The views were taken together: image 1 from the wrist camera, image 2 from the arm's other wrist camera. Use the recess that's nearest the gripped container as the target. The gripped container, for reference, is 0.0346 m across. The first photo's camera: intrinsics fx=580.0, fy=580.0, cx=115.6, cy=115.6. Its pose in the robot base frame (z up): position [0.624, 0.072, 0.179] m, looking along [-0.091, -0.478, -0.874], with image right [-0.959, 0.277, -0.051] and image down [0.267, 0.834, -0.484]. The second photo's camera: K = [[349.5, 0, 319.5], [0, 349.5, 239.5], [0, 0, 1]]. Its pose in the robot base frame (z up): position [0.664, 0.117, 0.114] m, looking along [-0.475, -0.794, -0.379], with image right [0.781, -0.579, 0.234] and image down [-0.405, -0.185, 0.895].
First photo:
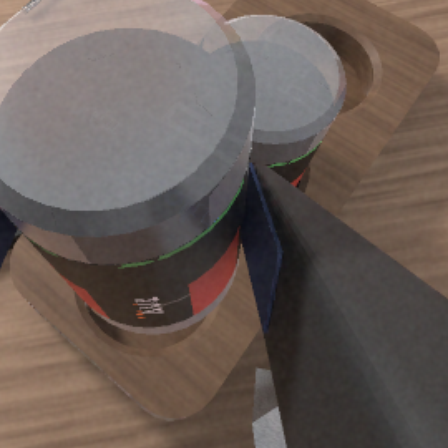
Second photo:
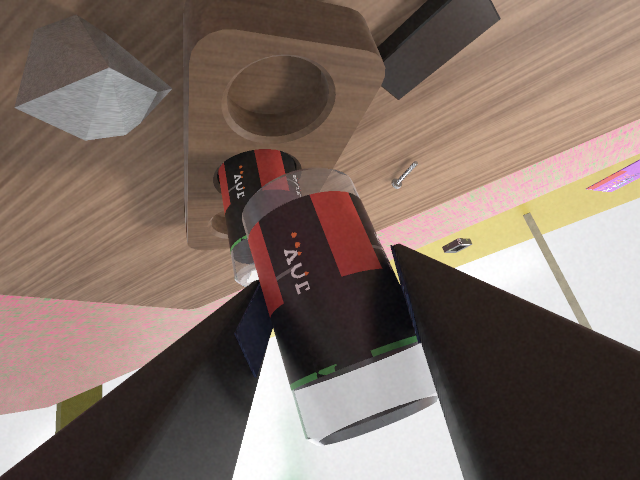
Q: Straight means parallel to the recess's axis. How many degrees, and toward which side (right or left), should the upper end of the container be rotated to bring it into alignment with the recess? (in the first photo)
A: 6° to the right

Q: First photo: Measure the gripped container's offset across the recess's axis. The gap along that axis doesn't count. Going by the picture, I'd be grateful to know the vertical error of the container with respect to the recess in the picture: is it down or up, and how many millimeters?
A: Down, 3.9 mm

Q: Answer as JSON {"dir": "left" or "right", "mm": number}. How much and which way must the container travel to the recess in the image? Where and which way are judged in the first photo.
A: {"dir": "left", "mm": 1.1}
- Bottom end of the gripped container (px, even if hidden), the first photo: (152, 246)
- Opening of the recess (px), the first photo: (147, 276)
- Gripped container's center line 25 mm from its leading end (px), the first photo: (138, 201)
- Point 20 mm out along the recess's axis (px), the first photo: (147, 255)
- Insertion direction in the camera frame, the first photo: [0.05, 0.48, 0.87]
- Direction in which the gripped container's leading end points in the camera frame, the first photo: [0.15, 0.49, 0.86]
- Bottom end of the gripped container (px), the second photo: (297, 201)
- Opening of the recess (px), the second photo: (280, 105)
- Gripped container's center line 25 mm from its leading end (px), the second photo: (325, 275)
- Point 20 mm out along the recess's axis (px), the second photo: (291, 150)
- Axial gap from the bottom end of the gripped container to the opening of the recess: 41.0 mm
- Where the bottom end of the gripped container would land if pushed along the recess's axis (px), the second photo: (272, 99)
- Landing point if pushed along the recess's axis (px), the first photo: (152, 290)
